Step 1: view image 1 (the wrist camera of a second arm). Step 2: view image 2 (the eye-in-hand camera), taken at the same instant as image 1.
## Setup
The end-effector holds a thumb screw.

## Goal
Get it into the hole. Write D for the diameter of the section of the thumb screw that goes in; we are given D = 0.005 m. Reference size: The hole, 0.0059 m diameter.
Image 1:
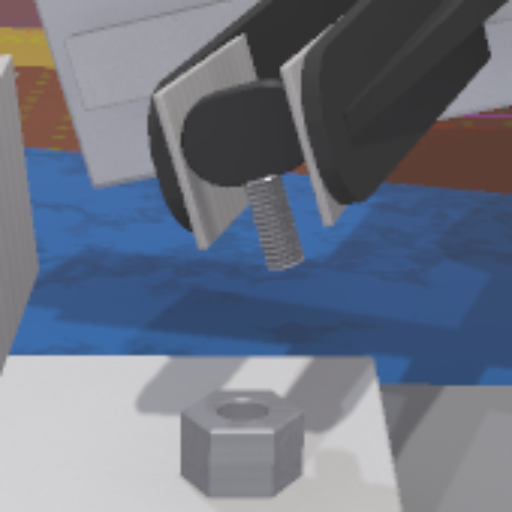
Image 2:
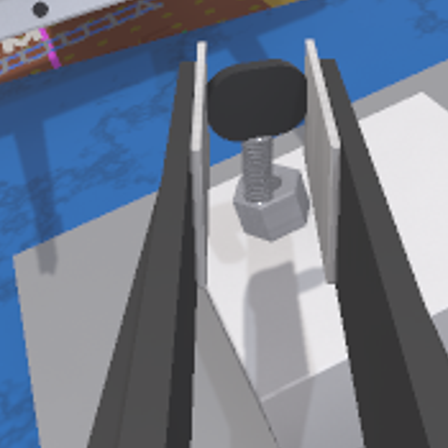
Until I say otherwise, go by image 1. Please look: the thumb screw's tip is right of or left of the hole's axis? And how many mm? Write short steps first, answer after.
Lower end at (286, 263), hole at (242, 408)
Gap along the axis ≈ 11.4 mm
Pushed straight in, it lands at (284, 350)
Its miss has a component of 40.2 px right
Scale that way ≈ 8.46 px/mm
Offset = 40.2 / 8.46 = 4.8 mm
=> right, 4.8 mm
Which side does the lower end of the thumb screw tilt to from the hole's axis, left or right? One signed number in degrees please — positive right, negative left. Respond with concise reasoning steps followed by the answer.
Lower end at (286, 263)
20 mm back along its center line: (242, 108)
If it were straight, that would be at (289, 103)
The difference has a component of 47.4 px left
At about 8.36 px/mm, that's 47.4 / 8.36 = 5.7 mm
Its rear end leans asin(5.7 / 20) = 17° that way, so its lower end points right
=> 17
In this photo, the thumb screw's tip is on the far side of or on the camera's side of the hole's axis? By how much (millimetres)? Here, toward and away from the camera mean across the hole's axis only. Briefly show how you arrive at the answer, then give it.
Image 1: lower end at (286, 263), hole at (242, 408)
Image 2: lower end at (257, 196), hole at (265, 183)
Let g be the gap along the axis, d the offset away from image 1's camera, and s the offset to the right in image 1
s ≈ 4.8 mm
In image 1 it looks 17.7 mm out along the axis: 0.92 g + 0.38 d - 0.01 s = 17.7
In image 2 it looks -1.5 mm out along the axis: 0.83 g - 0.55 d - 0.08 s = -1.5
Solving: g = 11.4 mm, d = 19.2 mm
=> far side, 19.2 mm
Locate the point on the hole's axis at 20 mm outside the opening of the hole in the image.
(245, 238)
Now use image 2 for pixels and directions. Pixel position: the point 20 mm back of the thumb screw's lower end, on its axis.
(256, 81)
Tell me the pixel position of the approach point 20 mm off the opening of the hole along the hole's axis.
(233, 93)
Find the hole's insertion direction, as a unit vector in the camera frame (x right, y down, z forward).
[0.28, 0.83, 0.48]
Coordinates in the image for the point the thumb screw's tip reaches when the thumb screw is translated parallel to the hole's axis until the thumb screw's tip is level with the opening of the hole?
(277, 250)
